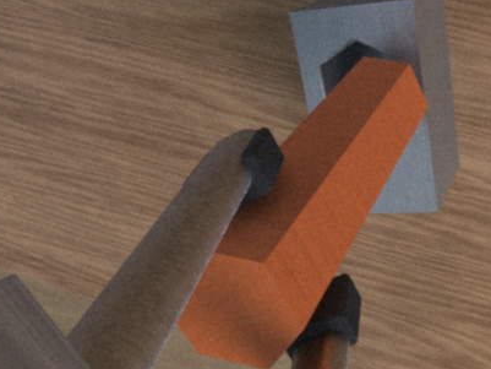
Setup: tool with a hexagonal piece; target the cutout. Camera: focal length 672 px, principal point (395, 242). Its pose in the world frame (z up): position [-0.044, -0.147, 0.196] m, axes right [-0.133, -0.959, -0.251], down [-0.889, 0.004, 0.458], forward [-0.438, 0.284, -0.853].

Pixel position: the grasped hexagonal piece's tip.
(383, 98)
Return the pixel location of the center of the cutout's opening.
(359, 85)
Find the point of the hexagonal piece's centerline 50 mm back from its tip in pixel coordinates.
(330, 172)
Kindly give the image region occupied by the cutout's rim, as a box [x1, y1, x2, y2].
[320, 41, 399, 126]
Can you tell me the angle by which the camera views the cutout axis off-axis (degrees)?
23.0°
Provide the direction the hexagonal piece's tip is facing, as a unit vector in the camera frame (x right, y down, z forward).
[0.24, -0.52, 0.82]
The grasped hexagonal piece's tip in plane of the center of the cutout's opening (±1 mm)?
no
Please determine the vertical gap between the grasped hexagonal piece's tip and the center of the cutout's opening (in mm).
10.6 mm
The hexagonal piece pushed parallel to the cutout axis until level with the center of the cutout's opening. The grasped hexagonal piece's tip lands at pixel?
(392, 89)
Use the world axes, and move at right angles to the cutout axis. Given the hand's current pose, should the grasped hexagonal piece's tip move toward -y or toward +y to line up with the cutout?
+y
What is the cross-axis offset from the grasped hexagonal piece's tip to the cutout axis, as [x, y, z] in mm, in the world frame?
[2.0, 10.7, 0.0]
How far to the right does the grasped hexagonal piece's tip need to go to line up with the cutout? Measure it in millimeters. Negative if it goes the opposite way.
-10.9
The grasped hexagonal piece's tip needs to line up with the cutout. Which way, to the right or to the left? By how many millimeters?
left, 10.9 mm
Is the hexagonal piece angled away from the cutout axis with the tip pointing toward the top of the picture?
yes
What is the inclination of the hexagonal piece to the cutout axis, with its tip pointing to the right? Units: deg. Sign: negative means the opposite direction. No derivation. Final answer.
-0.5
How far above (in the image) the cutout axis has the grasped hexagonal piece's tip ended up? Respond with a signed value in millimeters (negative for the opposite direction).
-0.5
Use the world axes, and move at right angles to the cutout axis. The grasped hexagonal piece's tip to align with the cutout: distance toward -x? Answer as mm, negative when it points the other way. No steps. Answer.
-2.0
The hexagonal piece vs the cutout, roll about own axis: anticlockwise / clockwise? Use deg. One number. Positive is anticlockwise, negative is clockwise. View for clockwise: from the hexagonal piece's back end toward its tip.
16.5
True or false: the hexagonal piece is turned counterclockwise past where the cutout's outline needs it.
True
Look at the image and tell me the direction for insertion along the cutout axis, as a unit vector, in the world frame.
[0.00, 0.00, -1.00]
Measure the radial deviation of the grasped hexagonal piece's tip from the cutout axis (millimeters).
10.9 mm
